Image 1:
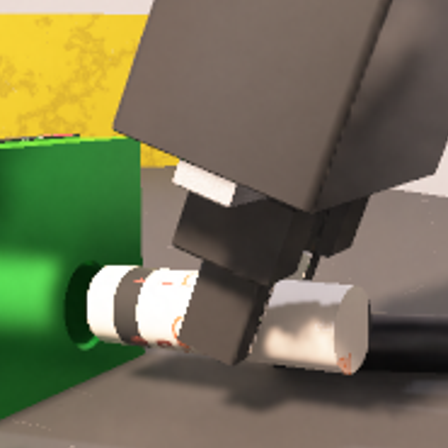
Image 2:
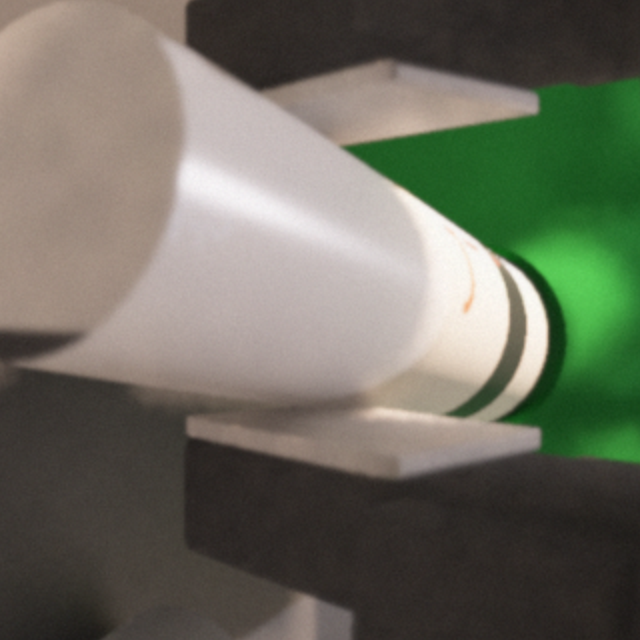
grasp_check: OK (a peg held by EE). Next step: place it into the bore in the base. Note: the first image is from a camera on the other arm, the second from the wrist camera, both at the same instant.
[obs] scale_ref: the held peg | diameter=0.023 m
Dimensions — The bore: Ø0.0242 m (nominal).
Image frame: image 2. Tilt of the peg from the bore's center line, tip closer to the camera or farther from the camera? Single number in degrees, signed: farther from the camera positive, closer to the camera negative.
1
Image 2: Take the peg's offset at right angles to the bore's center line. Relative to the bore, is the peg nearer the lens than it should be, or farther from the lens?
Nearer
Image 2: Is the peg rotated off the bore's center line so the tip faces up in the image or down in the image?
down
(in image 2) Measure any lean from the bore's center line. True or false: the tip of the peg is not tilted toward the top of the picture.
True
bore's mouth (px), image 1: (88, 304)
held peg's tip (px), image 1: (111, 303)
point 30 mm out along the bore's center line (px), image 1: (175, 311)
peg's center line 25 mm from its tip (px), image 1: (179, 311)
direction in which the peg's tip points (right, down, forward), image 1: [-0.89, -0.09, 0.44]
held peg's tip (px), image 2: (462, 339)
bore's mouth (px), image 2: (474, 339)
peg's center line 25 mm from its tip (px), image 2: (389, 311)
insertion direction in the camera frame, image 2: [0.59, 0.06, 0.81]
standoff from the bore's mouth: 8.3 mm
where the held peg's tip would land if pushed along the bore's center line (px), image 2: (481, 338)
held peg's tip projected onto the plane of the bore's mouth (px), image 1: (87, 301)
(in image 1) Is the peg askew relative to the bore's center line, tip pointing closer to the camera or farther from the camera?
farther
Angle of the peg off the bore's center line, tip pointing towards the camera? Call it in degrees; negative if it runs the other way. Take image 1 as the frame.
-7
